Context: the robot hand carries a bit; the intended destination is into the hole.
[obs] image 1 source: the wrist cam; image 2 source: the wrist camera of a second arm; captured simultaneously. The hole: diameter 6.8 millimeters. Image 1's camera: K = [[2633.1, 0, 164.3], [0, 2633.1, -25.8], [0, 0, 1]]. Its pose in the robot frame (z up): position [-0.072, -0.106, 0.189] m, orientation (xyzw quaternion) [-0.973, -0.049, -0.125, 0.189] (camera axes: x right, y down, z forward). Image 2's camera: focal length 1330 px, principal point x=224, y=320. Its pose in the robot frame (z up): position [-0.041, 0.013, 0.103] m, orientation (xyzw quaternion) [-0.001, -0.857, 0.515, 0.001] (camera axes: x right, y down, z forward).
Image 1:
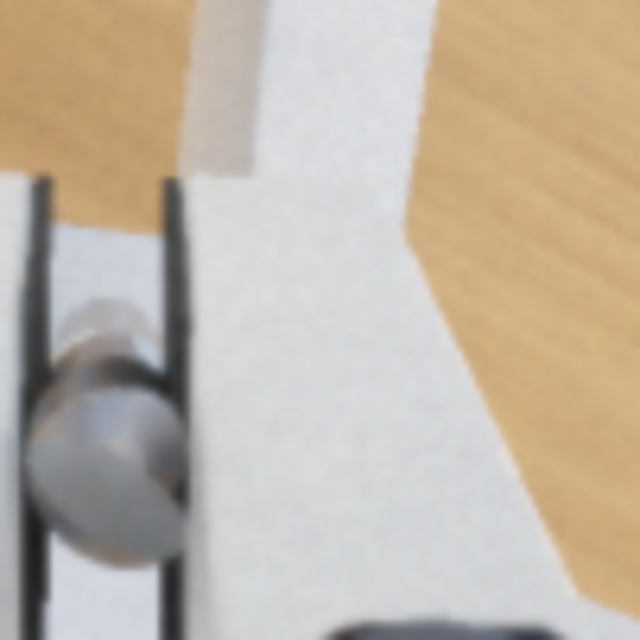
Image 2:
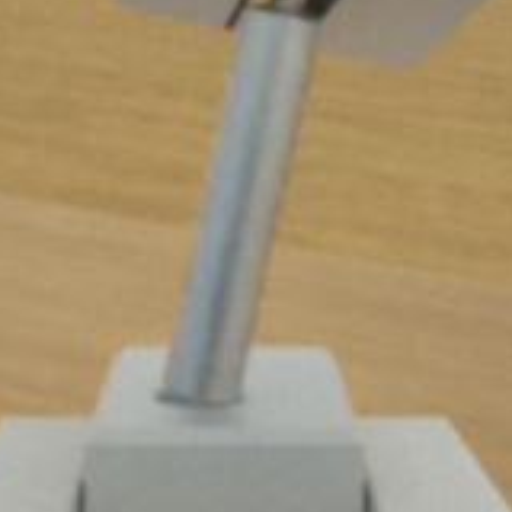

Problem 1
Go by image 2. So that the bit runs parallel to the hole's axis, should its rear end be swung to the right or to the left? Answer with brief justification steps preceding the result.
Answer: Leading end at x=198, y=398
20 mm back along its center line: x=258, y=128
If it were straight, that would be at x=197, y=122
The difference has a component of 60.5 px to the right
At about 14.19 px/mm, that's 60.5 / 14.19 = 4.3 mm
Its rear end leans asin(4.3 / 20) = 12° that way, so its leading end points to the left
Answer: Left

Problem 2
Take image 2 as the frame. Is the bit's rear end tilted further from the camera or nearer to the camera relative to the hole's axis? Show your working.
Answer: If it were straight, the bit would be seen about 75° from end-on
It's seen about 77° from end-on
Its rear end leans 77 - 75 = 2° further from the camera, so its leading end points nearer to the camera
Answer: Further

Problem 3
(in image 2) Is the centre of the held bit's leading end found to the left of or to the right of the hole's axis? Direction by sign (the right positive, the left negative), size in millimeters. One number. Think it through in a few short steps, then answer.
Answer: Leading end at x=198, y=398, hole at x=200, y=394
Gap along the axis ≈ 0.7 mm
Pushed straight in, it lands at x=199, y=406
Its miss has a component of 1.4 px to the left
Scale that way ≈ 13.41 px/mm
Offset = 1.4 / 13.41 = 0.1 mm
Answer: -0.1

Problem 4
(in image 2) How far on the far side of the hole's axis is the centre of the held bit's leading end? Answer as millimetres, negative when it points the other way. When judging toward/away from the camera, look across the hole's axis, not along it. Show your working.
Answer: Image 2: leading end at x=198, y=398, hole at x=200, y=394
Image 1: leading end at x=107, y=349, hole at x=96, y=412
Let g be the gap along the axis, d the offset away from image 2's camera, and s the offset to the right in image 2
s ≈ -0.1 mm
In image 2 it looks -0.3 mm out along the axis: 0.97 g + 0.26 d = -0.3
In image 1 it looks -3.4 mm across the axis (down is positive): 0.97 d + 0.26 s = -3.4
Solving: g = 0.6 mm, d = -3.5 mm
Answer: -3.5

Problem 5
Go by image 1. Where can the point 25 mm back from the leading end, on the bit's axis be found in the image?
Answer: x=107, y=389

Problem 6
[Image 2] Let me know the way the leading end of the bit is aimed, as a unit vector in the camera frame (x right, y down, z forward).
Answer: [-0.21, 0.96, 0.16]

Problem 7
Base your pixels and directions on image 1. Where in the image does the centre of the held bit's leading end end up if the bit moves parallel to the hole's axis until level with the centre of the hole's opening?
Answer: x=104, y=348
